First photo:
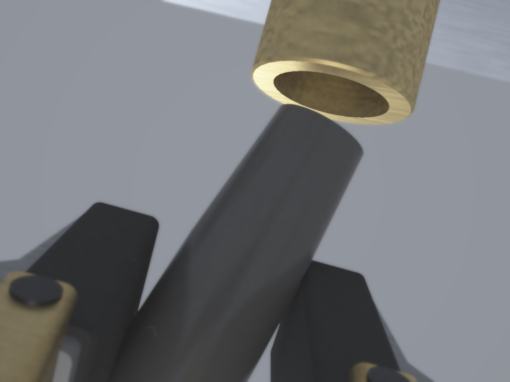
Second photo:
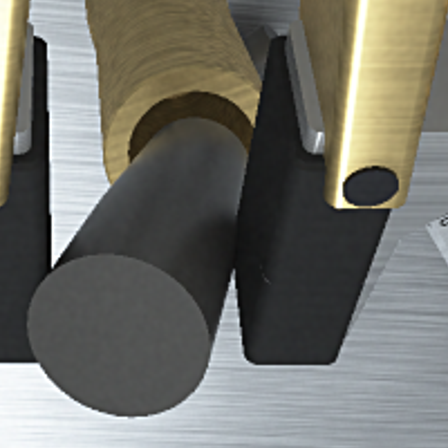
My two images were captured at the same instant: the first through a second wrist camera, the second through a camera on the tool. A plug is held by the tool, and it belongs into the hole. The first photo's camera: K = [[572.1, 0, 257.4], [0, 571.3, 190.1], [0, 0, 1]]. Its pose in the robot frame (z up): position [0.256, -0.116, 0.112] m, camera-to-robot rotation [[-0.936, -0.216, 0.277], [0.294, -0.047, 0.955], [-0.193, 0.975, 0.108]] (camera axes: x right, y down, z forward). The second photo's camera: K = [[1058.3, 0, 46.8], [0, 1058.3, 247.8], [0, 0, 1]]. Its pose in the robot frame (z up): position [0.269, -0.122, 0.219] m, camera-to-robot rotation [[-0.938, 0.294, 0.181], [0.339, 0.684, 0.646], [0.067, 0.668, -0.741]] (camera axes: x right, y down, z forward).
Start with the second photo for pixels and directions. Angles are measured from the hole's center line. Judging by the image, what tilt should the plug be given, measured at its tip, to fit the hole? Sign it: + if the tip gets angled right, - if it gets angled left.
-15°
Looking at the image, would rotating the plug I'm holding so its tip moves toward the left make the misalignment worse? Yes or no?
No
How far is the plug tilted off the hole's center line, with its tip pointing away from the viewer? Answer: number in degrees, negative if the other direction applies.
6
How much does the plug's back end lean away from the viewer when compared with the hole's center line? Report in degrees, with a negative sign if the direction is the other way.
-6
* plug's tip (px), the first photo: (320, 132)
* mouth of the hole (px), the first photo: (330, 96)
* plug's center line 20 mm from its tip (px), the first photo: (249, 251)
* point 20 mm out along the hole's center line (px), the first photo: (295, 227)
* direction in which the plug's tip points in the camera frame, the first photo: [0.51, -0.84, 0.17]
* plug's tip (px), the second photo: (196, 168)
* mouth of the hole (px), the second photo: (192, 151)
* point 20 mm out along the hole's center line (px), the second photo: (209, 219)
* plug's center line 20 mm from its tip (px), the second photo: (165, 233)
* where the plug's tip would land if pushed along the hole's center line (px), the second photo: (191, 151)
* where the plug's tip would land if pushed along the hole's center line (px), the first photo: (330, 95)
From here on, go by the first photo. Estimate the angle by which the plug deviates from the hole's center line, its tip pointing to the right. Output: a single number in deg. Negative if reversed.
16
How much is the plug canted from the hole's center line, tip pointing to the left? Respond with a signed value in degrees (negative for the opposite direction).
-16
